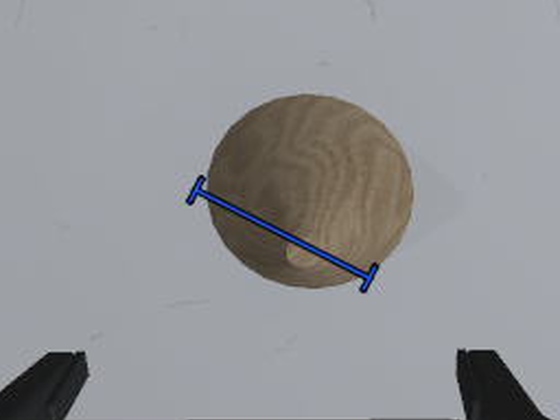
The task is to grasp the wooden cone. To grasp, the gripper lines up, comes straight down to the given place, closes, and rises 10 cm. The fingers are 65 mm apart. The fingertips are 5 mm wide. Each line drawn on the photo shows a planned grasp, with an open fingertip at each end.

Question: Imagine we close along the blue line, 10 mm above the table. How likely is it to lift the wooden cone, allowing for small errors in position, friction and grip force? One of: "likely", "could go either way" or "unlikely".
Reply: unlikely
